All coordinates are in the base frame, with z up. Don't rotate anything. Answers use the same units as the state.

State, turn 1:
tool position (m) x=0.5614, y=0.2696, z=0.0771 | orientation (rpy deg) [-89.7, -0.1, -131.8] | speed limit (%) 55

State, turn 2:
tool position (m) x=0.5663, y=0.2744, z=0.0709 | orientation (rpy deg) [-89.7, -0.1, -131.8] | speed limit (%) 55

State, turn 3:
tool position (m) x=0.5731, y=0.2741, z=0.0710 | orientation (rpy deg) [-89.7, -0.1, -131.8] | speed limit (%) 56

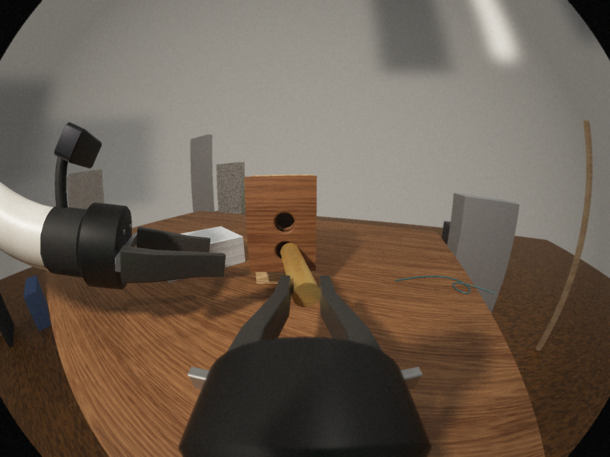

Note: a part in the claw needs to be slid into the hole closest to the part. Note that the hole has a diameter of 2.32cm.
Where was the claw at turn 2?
x=0.5663, y=0.2744, z=0.0709
